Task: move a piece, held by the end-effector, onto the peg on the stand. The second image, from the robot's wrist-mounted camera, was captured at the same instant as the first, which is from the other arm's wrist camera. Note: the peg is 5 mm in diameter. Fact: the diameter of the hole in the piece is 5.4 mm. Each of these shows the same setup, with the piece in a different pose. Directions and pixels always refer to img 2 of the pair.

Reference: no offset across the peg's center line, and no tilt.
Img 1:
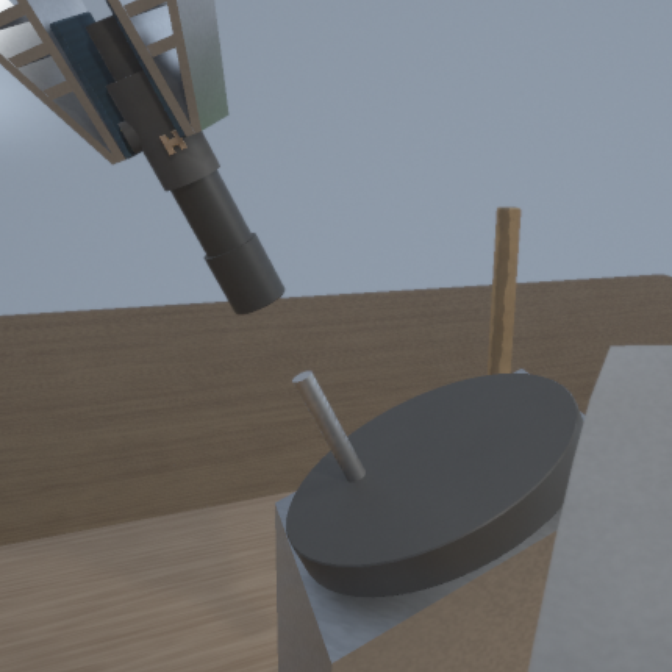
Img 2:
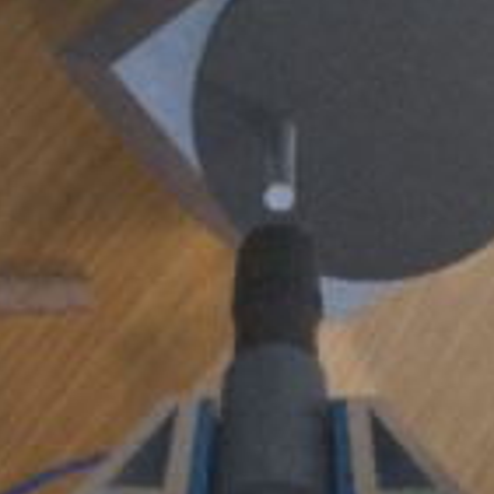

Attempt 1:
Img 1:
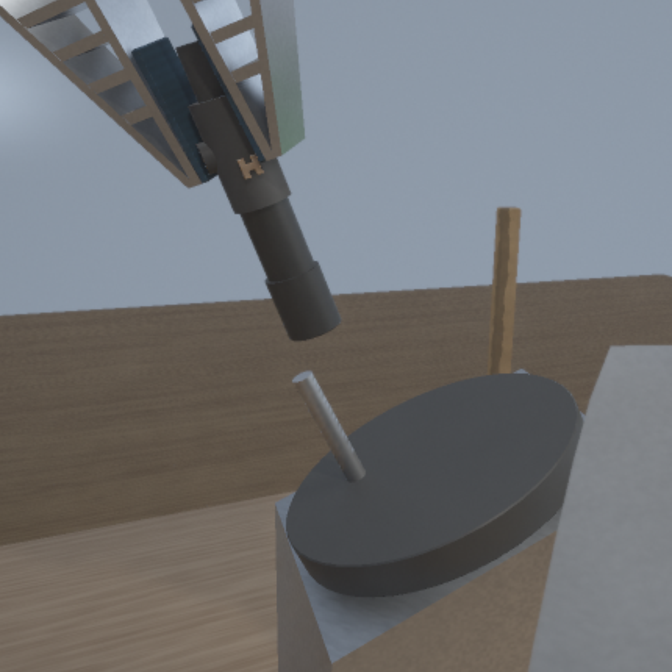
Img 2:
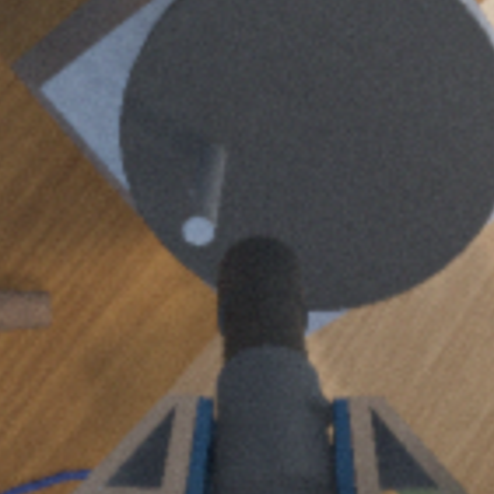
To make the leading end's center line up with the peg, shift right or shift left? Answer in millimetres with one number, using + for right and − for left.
-10

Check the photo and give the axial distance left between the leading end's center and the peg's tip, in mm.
11 mm

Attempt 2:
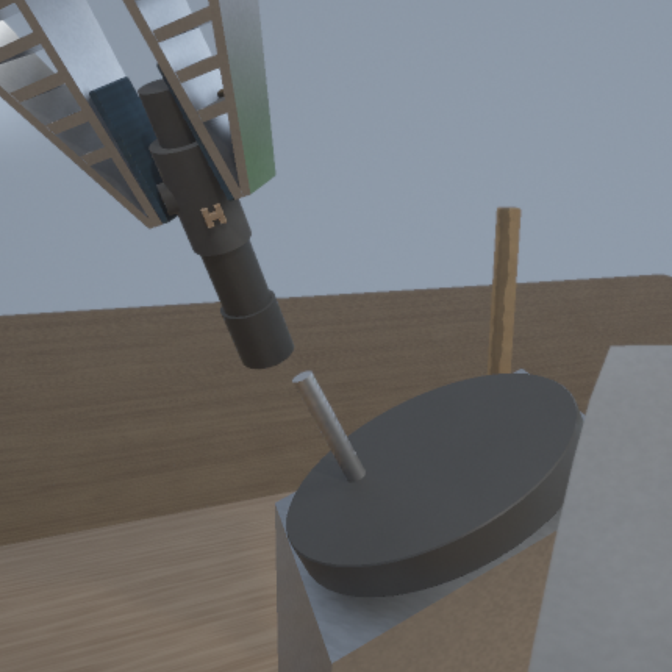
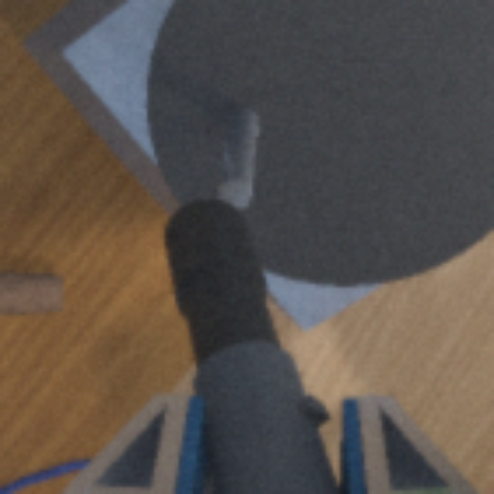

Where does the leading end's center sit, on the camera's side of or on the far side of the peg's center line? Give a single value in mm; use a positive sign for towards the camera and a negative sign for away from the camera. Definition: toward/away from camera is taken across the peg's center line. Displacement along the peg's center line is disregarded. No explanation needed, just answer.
-2

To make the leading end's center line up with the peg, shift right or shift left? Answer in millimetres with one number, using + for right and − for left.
4

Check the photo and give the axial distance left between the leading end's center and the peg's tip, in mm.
8 mm

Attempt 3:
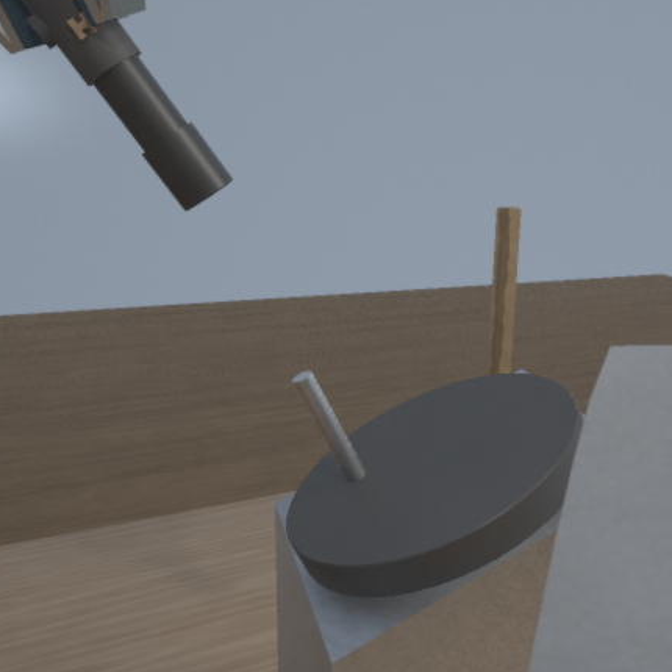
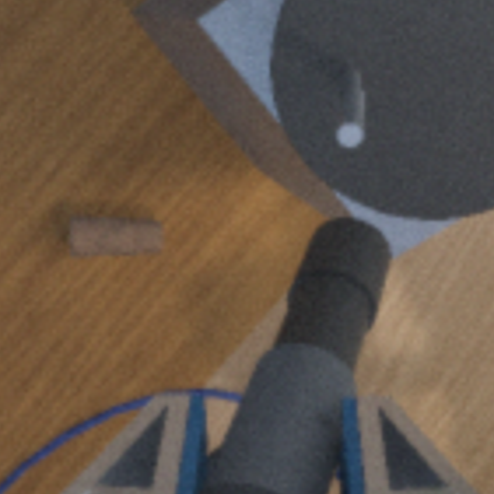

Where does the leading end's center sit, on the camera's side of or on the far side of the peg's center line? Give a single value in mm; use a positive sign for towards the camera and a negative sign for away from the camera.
2

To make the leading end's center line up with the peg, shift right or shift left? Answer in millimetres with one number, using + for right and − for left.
0

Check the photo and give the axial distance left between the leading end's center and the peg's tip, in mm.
45 mm
